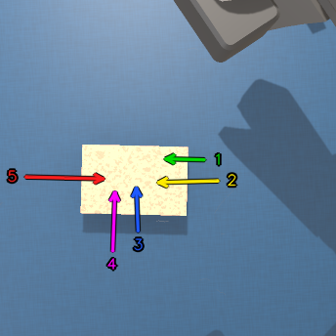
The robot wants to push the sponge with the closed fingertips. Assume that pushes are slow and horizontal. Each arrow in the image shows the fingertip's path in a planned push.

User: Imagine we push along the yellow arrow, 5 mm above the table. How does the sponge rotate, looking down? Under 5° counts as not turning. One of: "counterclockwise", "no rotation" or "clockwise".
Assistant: no rotation
